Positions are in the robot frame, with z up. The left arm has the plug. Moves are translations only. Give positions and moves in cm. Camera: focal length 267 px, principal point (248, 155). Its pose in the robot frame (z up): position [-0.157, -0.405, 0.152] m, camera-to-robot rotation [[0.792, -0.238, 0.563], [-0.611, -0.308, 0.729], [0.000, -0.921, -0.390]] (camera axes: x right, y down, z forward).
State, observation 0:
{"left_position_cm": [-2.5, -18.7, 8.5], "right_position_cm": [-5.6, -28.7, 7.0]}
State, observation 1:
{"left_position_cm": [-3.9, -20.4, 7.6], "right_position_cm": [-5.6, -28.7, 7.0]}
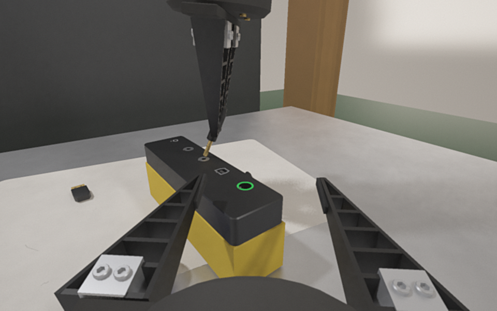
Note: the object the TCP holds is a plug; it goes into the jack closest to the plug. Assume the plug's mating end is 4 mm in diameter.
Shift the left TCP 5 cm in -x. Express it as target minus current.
[-5.0, 0.0, 0.0]
